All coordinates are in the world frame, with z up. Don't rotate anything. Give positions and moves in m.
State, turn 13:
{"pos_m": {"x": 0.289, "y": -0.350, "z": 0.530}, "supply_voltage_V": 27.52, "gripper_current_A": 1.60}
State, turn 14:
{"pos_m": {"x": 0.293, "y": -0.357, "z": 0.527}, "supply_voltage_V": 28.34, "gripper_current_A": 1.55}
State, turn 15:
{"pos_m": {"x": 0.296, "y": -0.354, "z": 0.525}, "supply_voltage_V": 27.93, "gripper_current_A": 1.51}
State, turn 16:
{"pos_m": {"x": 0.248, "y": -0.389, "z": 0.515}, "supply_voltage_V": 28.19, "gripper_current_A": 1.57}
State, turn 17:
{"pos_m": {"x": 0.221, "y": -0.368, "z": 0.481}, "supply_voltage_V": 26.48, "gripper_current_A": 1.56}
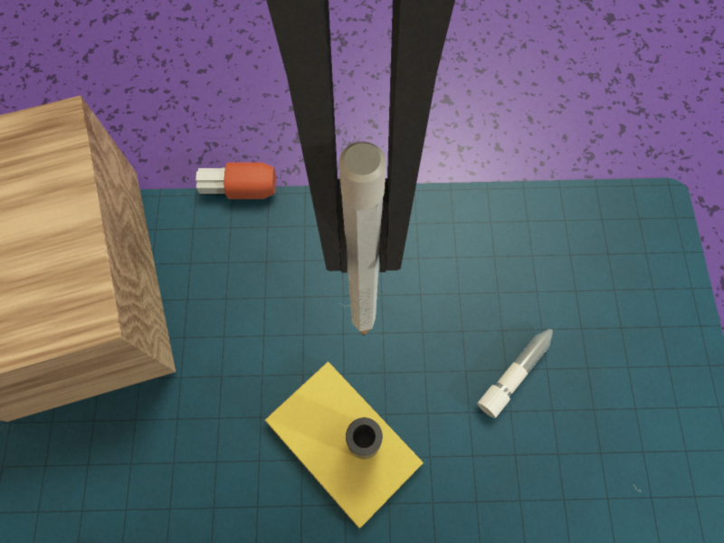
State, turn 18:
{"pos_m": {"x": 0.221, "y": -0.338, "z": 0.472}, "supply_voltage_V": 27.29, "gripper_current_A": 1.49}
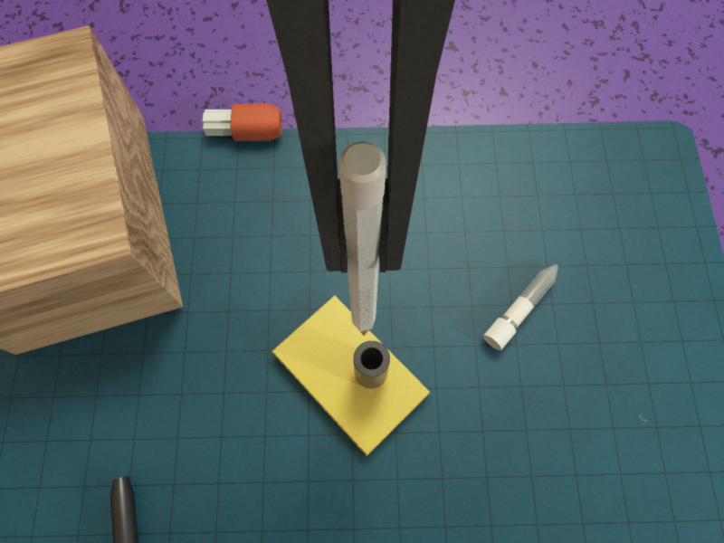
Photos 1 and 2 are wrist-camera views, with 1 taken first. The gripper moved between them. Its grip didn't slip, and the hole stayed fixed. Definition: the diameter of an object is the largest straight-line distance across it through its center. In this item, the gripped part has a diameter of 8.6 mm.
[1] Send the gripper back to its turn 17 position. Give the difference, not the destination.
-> {"x": 0.000, "y": -0.030, "z": 0.009}
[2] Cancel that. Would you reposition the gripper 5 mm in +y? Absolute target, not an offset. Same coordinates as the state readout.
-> {"x": 0.221, "y": -0.333, "z": 0.472}
